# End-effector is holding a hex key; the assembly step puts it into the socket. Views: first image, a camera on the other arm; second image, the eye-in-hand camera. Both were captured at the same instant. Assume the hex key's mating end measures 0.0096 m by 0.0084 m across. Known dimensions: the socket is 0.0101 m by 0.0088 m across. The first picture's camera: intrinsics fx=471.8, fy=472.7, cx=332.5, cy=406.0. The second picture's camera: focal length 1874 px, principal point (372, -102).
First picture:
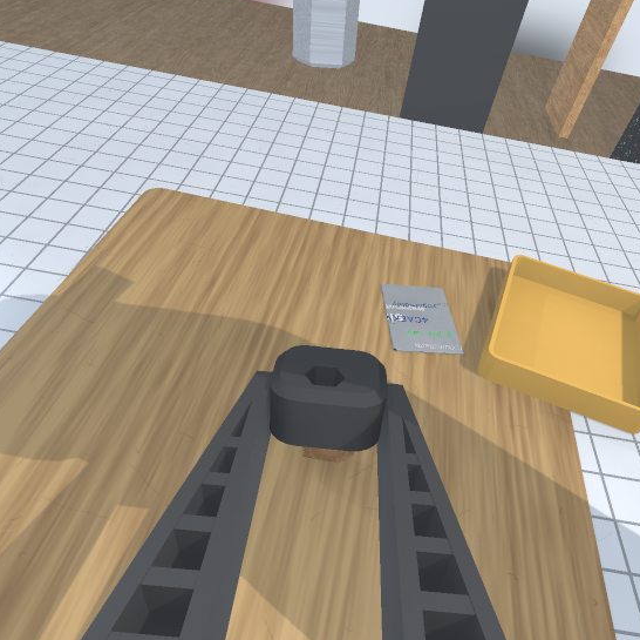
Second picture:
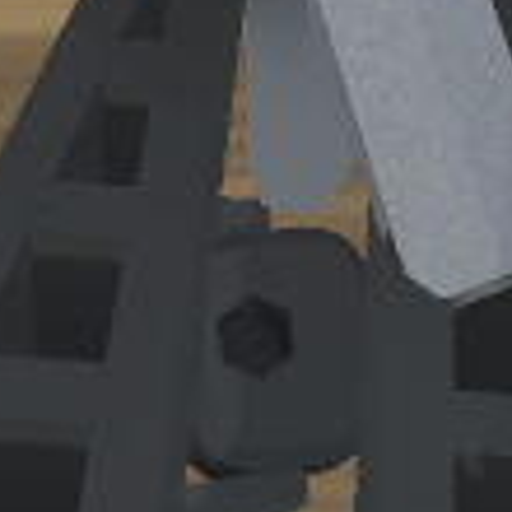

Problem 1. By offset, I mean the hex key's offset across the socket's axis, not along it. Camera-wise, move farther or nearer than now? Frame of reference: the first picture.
Farther

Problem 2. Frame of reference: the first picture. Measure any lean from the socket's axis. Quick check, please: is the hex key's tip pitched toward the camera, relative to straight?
No

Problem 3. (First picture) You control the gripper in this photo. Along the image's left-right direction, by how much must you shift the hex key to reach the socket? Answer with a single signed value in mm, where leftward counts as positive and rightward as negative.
-4.7 mm

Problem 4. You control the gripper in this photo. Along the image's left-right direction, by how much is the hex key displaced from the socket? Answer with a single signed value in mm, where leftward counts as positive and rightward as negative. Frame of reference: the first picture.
+4.7 mm

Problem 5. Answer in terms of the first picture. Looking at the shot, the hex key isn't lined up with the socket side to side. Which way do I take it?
Right
